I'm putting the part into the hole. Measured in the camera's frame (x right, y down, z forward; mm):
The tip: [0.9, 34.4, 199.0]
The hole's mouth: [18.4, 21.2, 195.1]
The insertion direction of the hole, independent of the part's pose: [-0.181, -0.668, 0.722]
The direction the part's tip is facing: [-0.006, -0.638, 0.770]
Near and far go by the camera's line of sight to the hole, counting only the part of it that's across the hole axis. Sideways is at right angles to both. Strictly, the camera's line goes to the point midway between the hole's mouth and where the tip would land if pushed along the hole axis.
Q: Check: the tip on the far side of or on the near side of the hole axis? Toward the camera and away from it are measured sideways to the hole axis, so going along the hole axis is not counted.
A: far side

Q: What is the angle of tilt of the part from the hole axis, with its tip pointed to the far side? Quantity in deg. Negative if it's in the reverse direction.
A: 5

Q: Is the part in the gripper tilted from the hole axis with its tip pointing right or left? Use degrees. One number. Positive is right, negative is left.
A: 9

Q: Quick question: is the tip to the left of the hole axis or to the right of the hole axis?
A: left
